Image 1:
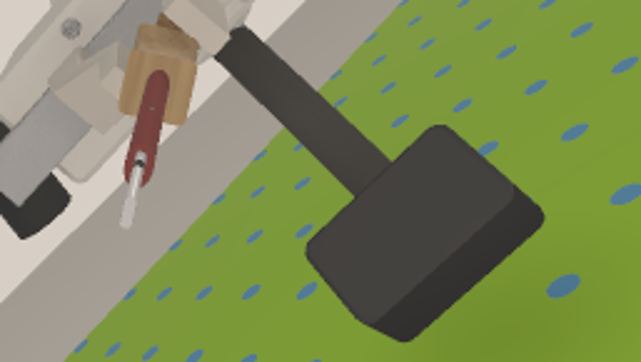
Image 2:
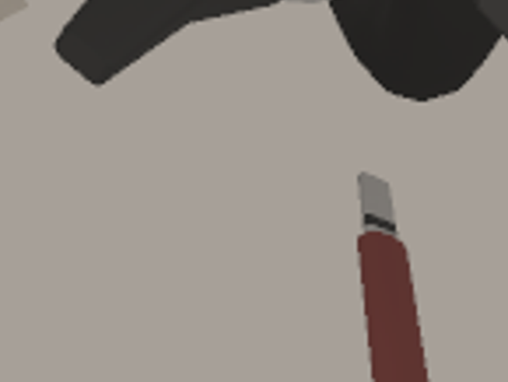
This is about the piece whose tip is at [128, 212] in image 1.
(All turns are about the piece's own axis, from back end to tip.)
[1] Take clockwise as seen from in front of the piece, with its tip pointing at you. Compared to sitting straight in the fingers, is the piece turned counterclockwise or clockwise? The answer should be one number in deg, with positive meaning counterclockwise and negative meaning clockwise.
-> 30
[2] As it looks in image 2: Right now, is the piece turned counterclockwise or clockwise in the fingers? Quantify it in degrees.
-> 30° clockwise
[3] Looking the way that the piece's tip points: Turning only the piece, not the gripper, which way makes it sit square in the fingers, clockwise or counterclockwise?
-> Counterclockwise
